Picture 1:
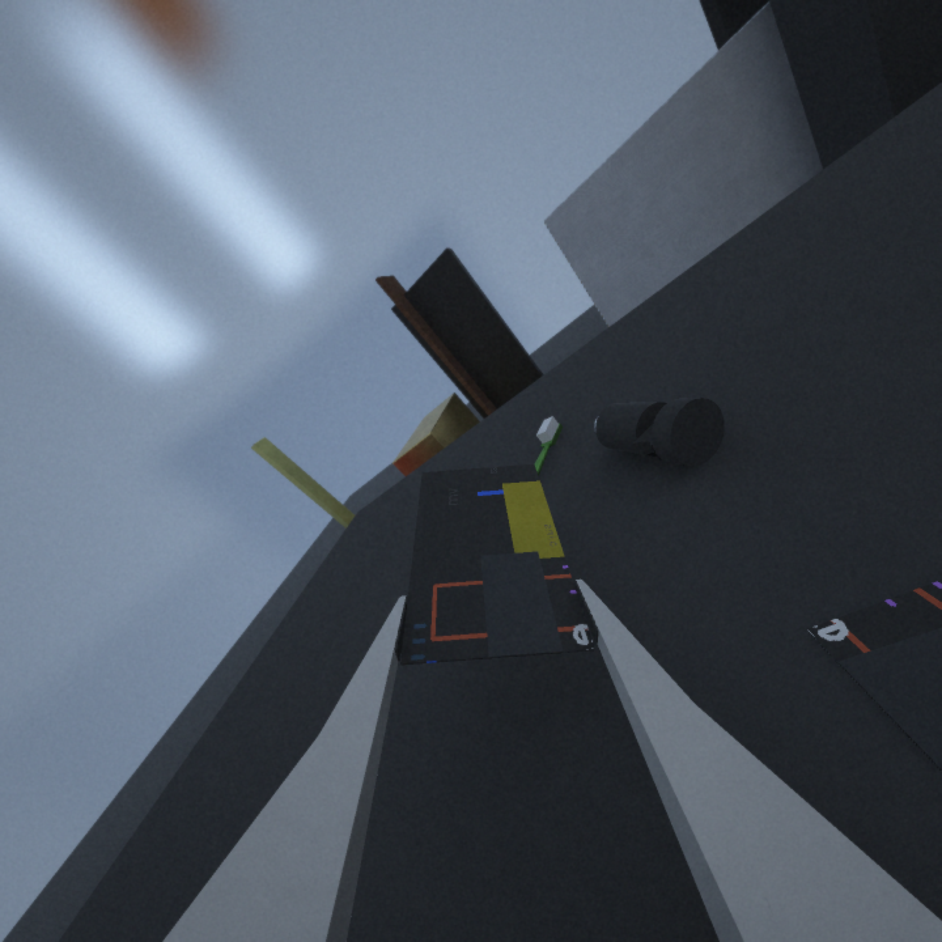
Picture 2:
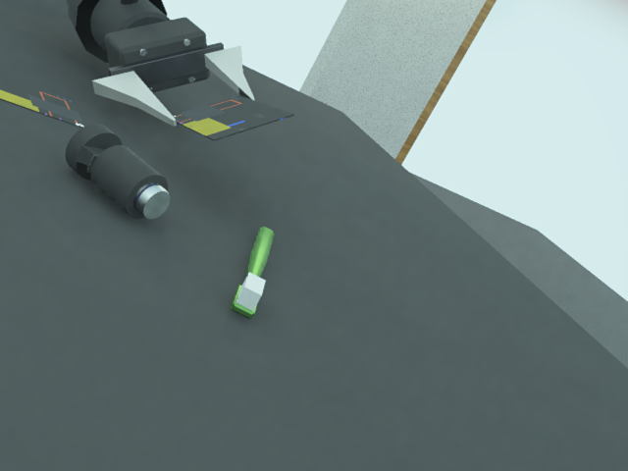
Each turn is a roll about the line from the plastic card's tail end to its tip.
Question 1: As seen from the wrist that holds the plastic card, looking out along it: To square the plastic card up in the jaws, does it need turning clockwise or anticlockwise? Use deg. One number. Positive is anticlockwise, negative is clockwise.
2
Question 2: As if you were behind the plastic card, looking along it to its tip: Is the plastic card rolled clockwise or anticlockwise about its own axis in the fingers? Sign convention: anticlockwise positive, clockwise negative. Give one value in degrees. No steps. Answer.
-2
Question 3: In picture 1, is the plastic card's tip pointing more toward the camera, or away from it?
Away
